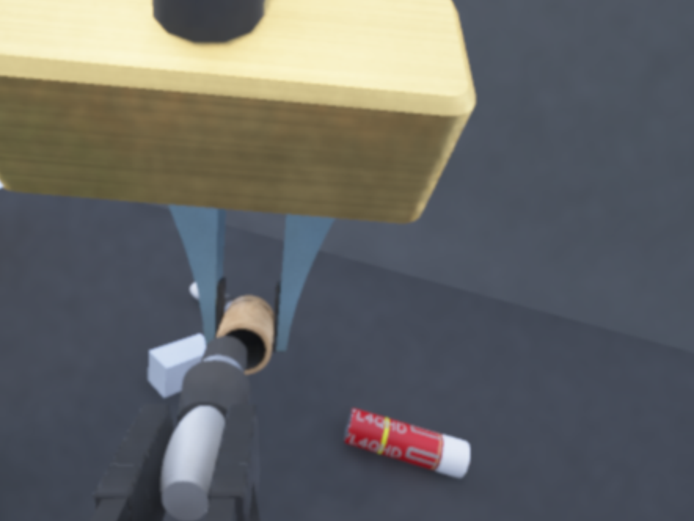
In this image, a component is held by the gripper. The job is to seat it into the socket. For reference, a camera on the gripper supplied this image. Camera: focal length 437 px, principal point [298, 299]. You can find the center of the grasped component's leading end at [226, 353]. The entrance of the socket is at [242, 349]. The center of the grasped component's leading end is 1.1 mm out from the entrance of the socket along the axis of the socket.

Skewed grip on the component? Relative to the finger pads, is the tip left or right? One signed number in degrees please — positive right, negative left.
+1

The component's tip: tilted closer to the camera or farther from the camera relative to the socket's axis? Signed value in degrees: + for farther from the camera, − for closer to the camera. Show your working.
Tip at [226, 353]
50 mm back along its center line: [192, 475]
If it were straight, that would be at [193, 461]
The difference has a component of 14.4 px farther from the camera
At about 3.59 px/mm, that's 14.4 / 3.59 = 4.0 mm
Its back end leans asin(4.0 / 50) = 5° that way, so its tip points closer to the camera
So: -5

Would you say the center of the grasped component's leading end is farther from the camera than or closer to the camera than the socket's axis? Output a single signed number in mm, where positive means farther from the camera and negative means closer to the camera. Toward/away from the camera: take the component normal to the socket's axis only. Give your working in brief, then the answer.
Tip at [226, 353], socket at [242, 349]
Gap along the axis ≈ 1.1 mm
Pushed straight in, it lands at [226, 351]
Its miss has a component of 6.1 px farther from the camera
Scale that way ≈ 2.71 px/mm
Offset = 6.1 / 2.71 = 2.3 mm
So: +2.3

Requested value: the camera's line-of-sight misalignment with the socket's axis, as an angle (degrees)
28°

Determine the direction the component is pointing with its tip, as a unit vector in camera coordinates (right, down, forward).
[0.00, -0.43, 0.90]

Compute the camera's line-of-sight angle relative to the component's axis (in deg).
34°

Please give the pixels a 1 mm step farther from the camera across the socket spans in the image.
2.7
